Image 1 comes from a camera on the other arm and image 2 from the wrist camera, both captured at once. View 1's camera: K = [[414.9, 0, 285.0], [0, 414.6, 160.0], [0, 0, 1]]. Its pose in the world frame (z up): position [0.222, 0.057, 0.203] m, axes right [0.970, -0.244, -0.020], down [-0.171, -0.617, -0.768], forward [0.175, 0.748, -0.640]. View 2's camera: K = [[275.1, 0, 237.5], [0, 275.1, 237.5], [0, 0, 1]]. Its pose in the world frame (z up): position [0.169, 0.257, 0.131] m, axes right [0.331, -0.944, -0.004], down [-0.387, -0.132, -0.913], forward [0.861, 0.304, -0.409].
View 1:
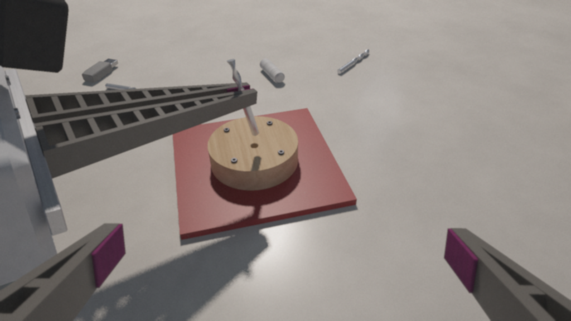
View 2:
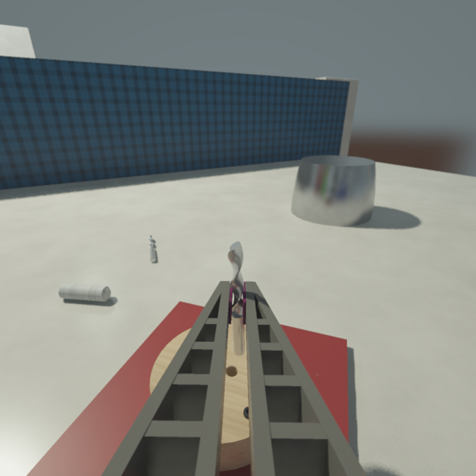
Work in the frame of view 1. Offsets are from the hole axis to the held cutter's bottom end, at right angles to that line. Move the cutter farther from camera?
Yes
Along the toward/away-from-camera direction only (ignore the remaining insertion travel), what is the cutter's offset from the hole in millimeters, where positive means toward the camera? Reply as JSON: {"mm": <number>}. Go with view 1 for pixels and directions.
{"mm": 3.0}
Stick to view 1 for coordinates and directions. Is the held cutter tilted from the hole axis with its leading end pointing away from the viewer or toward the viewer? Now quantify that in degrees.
Away, 4°
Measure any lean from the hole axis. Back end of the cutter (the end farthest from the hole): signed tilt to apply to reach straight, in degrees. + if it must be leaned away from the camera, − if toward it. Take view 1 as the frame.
4°
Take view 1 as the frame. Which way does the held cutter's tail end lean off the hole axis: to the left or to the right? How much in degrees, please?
Left, 11°
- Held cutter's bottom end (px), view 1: (255, 133)
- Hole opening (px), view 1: (254, 145)
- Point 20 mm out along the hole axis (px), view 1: (252, 122)
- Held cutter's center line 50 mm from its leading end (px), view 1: (234, 72)
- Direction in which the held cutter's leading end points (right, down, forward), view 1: [0.20, 0.69, 0.69]
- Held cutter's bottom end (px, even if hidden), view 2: (239, 350)
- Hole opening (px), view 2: (232, 371)
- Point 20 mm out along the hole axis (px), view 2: (231, 338)
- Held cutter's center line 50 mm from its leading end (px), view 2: (235, 266)
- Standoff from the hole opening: 12.4 mm
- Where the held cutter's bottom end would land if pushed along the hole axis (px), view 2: (239, 370)
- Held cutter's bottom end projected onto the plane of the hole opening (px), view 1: (256, 148)
